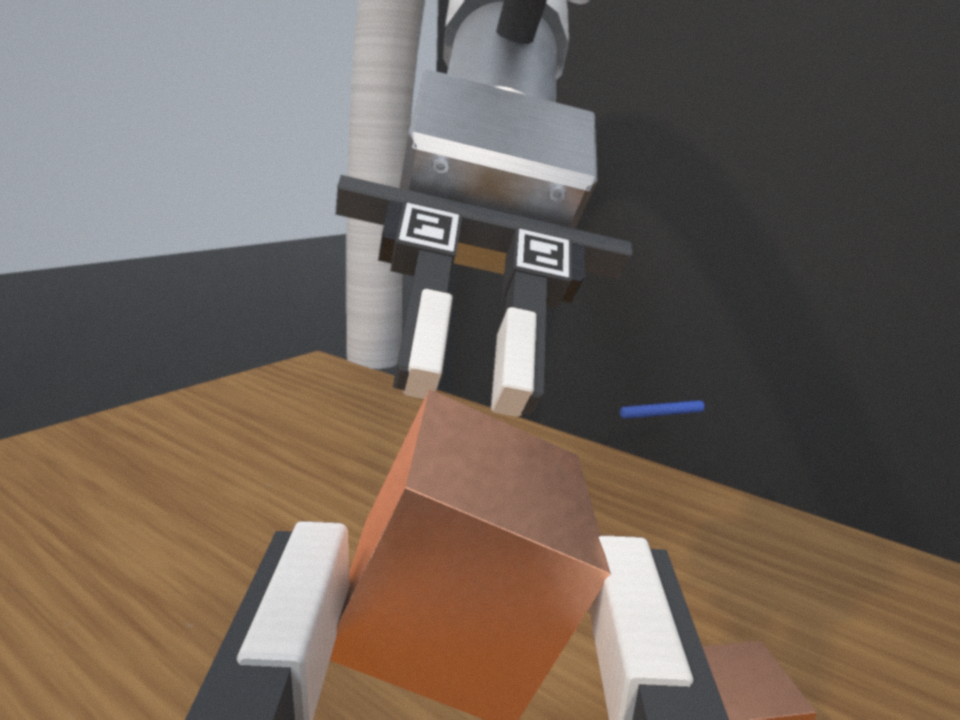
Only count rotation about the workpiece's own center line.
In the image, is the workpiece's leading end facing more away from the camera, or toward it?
away

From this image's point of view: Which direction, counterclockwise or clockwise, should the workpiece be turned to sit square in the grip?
counterclockwise
